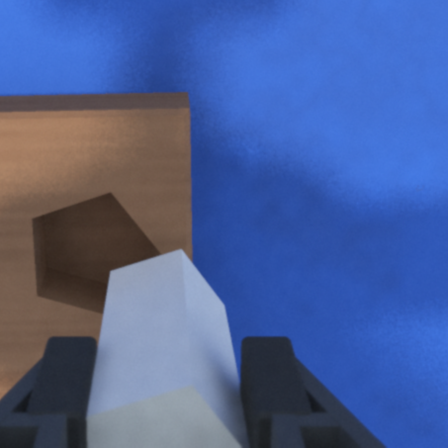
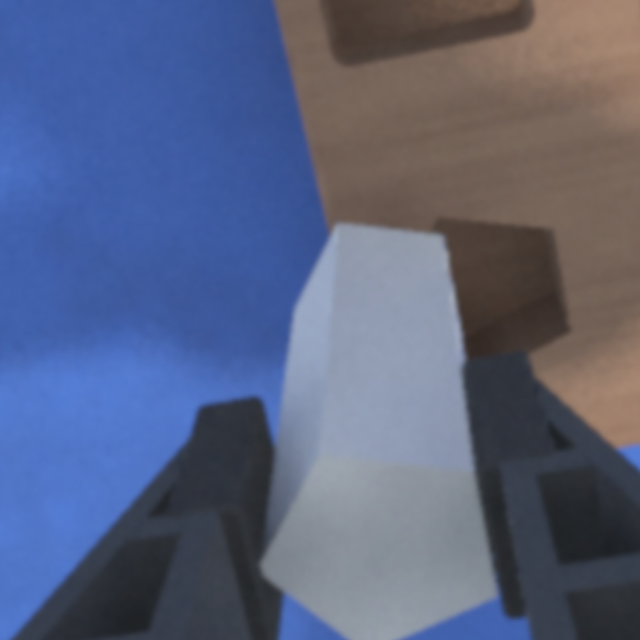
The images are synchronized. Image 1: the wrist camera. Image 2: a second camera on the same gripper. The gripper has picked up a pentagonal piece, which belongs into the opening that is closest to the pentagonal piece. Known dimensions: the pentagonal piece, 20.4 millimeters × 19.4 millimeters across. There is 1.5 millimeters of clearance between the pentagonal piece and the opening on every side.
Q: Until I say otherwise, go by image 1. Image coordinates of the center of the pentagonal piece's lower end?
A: (161, 305)
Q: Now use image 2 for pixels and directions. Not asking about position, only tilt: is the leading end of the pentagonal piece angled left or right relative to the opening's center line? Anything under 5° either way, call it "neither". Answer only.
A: neither
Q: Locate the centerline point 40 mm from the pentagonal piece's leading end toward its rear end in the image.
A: (382, 502)
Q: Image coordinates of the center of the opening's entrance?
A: (484, 296)
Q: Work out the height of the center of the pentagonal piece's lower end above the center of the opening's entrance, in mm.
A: 7.2 mm
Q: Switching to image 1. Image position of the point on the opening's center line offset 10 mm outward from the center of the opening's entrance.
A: (86, 279)
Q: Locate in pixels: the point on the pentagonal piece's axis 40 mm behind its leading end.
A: (162, 435)
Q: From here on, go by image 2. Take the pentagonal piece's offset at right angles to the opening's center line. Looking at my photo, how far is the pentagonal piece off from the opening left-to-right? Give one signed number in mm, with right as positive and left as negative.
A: -12.9 mm
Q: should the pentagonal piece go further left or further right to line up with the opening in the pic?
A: further right
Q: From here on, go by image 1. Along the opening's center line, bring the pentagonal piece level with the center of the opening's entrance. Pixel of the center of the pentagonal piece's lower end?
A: (162, 288)
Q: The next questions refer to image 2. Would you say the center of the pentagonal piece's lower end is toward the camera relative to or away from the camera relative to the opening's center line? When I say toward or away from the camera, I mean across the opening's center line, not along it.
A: Toward
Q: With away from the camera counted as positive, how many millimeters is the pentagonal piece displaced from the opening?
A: -5.3 mm
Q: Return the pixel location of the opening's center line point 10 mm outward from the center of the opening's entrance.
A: (492, 331)
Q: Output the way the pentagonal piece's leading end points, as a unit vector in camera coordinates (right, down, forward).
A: [0.00, -0.32, 0.95]
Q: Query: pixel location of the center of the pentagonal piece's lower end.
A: (381, 294)
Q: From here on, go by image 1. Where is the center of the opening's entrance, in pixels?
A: (91, 256)
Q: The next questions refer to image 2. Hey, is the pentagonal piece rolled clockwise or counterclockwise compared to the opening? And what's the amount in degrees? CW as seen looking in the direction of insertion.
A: Clockwise, 1°
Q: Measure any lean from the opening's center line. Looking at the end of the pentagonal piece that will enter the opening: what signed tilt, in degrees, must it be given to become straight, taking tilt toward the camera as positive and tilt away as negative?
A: -2°
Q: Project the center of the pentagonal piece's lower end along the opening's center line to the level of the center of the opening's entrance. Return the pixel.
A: (380, 270)
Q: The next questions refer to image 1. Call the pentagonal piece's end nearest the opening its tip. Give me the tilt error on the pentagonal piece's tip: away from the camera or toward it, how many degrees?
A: Away from the camera, 2°
